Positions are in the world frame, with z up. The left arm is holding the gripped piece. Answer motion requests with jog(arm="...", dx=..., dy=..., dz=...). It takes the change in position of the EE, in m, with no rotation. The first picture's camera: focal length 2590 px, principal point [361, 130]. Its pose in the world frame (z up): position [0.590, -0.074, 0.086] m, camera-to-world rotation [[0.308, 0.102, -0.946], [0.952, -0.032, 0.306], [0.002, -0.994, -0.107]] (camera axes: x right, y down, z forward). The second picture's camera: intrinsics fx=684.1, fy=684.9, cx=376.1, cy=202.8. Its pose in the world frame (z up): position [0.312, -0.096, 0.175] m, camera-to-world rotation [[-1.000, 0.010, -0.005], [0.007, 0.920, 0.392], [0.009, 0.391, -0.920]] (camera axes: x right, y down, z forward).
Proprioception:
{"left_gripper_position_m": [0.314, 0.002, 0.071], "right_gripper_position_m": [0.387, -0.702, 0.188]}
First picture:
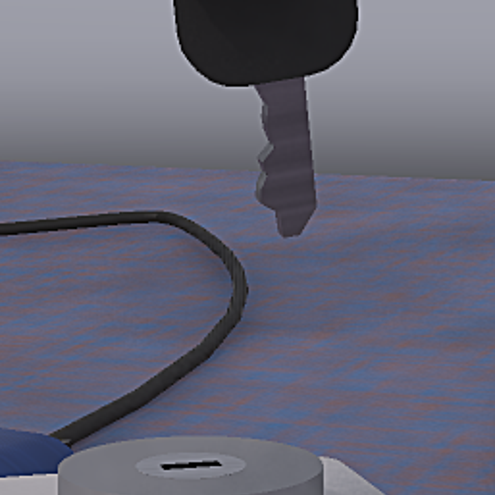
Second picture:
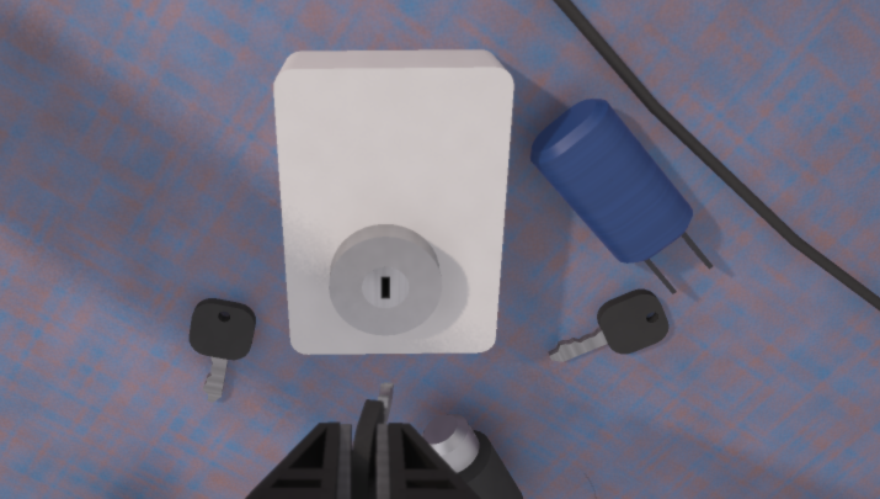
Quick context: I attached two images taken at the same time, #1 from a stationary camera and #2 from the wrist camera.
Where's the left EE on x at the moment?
0.314
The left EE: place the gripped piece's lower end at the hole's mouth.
jog(arm="left", dx=0.000, dy=-0.012, dz=-0.026)
